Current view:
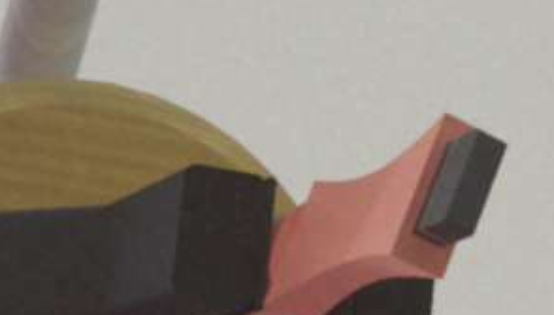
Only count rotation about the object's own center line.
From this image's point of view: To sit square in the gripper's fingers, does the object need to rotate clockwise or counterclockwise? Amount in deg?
counterclockwise, 16°
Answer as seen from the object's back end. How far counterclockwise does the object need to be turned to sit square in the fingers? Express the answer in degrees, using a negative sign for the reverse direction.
-16
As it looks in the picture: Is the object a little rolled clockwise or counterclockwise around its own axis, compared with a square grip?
clockwise
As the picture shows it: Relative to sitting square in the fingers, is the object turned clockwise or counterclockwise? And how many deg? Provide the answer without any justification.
clockwise, 16°
